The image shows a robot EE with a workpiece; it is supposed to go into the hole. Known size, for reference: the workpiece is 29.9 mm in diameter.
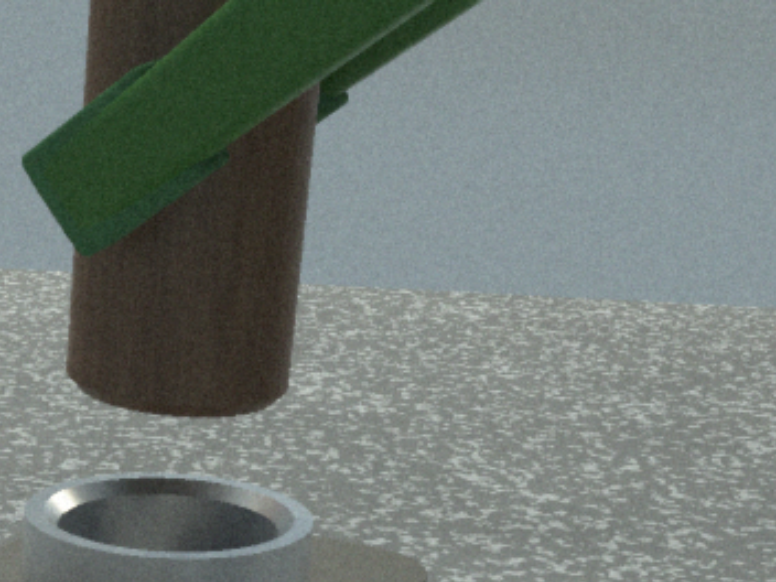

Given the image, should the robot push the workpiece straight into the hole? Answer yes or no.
No. Swing the workpiece's back end 2.1° left, pivoting on its tip. Then push it straight in.
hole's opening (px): (168, 512)
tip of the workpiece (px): (175, 392)
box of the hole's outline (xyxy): [58, 481, 279, 547]
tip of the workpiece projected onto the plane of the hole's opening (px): (170, 512)
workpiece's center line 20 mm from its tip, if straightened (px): (182, 243)
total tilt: 2.2°
